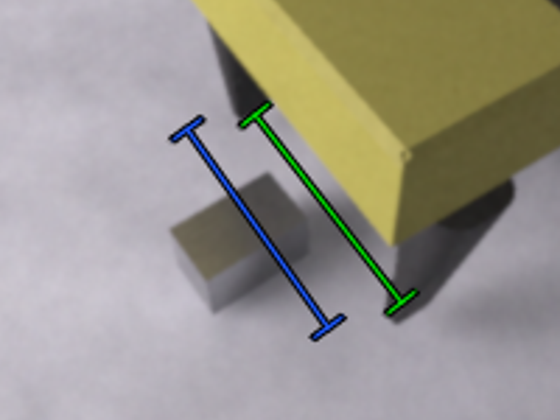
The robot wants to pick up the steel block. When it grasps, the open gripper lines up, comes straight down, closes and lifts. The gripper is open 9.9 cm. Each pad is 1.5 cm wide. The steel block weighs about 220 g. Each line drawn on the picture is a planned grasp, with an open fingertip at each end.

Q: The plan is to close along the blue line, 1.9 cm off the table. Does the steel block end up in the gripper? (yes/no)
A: yes
